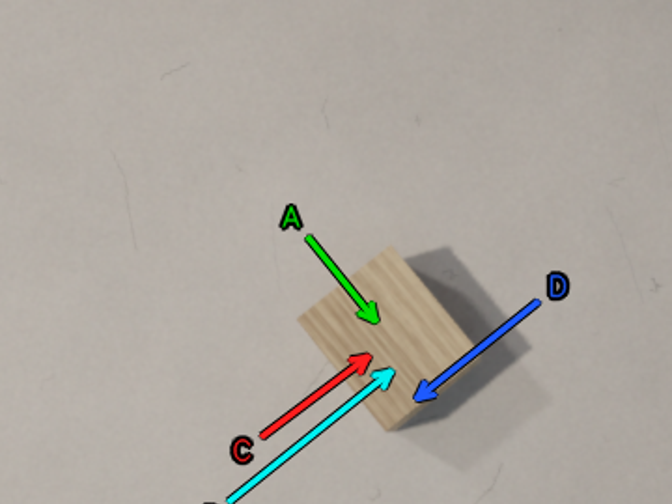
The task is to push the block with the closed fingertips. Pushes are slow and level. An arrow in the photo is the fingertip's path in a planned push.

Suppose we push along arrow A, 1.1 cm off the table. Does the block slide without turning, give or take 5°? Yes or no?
Yes
